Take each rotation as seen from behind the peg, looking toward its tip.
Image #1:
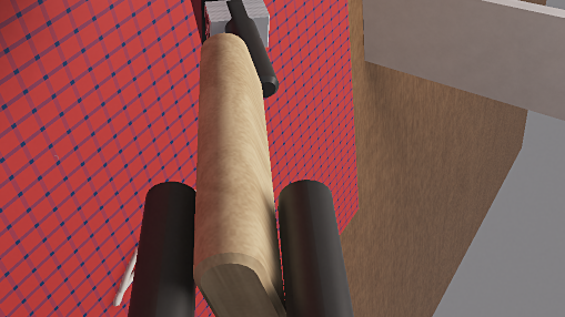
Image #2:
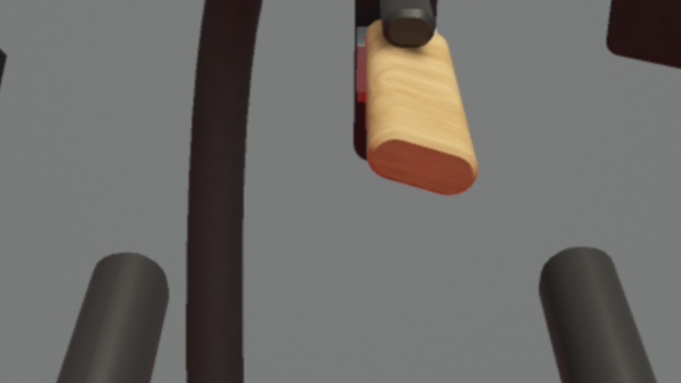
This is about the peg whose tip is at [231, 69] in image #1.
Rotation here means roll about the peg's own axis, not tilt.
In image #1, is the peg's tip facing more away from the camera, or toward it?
Away
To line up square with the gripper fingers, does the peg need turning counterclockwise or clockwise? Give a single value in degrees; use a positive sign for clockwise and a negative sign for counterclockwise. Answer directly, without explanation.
+18
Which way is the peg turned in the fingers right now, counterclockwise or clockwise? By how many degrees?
Counterclockwise, 18°
